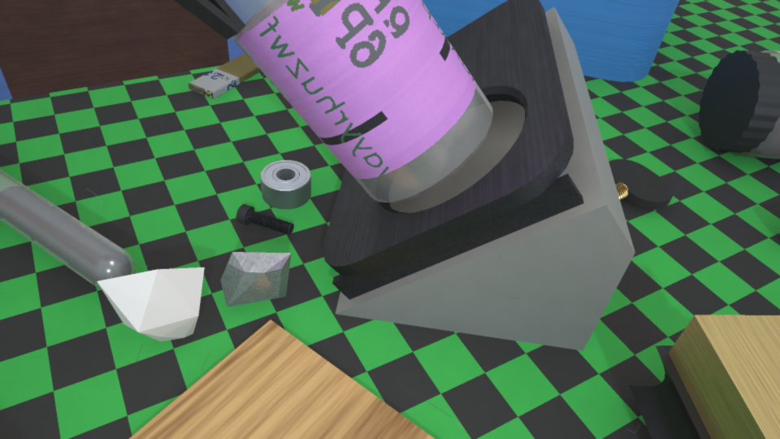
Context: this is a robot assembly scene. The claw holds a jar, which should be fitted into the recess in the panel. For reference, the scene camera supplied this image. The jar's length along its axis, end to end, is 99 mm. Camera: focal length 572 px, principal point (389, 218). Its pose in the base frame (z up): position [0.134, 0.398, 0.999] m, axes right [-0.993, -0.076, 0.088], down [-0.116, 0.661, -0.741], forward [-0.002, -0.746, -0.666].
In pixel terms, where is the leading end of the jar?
(430, 152)

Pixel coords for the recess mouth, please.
(446, 146)

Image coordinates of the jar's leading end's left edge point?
(376, 193)

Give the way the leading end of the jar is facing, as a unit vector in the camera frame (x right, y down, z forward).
[0.59, 0.67, 0.45]

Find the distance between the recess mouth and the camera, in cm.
20.0 cm

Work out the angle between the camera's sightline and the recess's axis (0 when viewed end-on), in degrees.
63.0

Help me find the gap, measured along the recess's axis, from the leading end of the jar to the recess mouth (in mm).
1

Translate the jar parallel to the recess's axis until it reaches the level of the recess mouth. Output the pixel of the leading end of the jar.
(432, 155)

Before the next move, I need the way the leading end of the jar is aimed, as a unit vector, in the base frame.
[-0.66, 0.07, -0.75]

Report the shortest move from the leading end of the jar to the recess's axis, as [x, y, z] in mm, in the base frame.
[-4.4, -0.6, 3.8]

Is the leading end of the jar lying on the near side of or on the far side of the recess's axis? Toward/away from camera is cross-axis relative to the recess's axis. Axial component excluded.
far side

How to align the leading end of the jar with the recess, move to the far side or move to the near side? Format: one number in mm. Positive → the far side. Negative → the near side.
-1

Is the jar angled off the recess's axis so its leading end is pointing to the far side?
no
